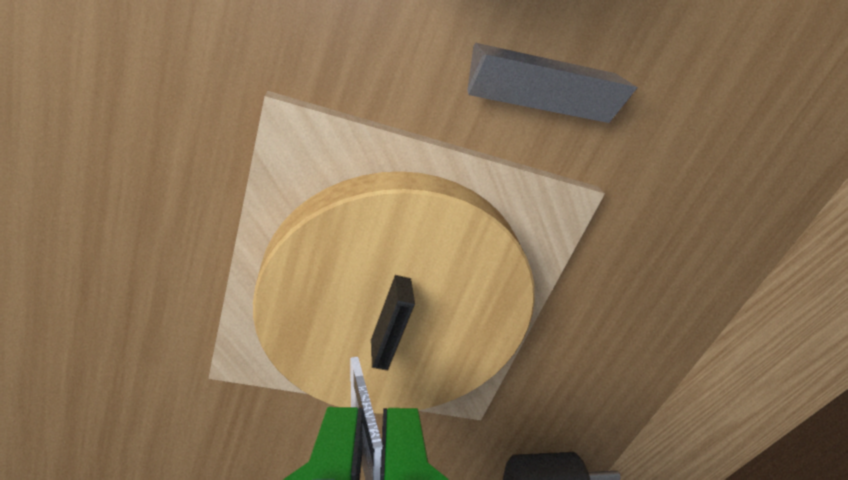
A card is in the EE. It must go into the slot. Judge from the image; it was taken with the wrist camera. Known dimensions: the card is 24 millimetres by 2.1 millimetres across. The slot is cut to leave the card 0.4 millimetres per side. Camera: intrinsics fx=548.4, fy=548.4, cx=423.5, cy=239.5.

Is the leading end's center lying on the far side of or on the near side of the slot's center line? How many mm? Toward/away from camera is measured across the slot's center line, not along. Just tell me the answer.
Far side, 10 mm

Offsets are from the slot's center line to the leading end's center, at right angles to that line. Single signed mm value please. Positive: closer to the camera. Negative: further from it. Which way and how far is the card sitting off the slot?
-10

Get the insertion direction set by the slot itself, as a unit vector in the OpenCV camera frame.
[-0.11, -0.52, 0.85]

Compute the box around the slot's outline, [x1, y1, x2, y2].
[376, 305, 409, 368]

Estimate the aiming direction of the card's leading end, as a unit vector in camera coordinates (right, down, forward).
[-0.28, -0.50, 0.82]

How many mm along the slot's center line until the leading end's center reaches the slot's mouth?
10 mm

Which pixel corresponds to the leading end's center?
x=354, y=387

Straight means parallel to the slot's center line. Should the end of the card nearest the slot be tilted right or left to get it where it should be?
right

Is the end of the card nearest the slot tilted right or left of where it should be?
left

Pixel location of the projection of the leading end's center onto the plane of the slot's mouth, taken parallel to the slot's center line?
x=354, y=364

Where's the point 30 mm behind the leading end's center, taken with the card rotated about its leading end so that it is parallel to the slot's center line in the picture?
x=354, y=476

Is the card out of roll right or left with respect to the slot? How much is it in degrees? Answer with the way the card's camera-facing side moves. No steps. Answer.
Left, 15 deg

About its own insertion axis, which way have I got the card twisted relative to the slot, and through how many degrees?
Counterclockwise, through 15 degrees.

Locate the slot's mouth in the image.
x=392, y=338

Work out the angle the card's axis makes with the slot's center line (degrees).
10 deg
